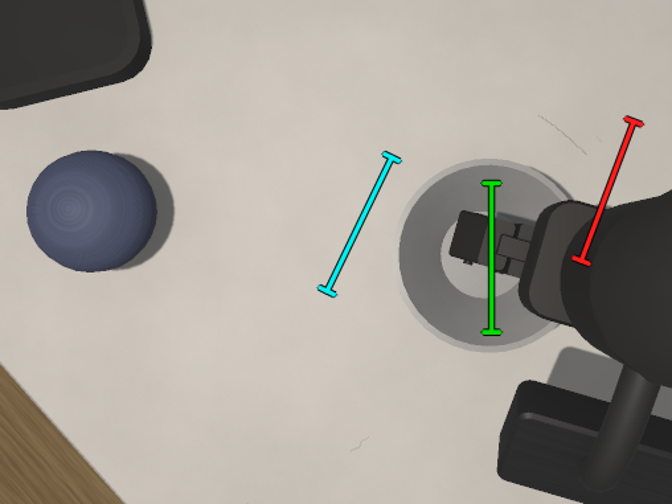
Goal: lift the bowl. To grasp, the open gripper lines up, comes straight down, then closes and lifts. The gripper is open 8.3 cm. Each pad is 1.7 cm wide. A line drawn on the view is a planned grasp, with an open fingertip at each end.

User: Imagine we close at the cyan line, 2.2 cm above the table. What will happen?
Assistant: The fingers miss it, and close on air.
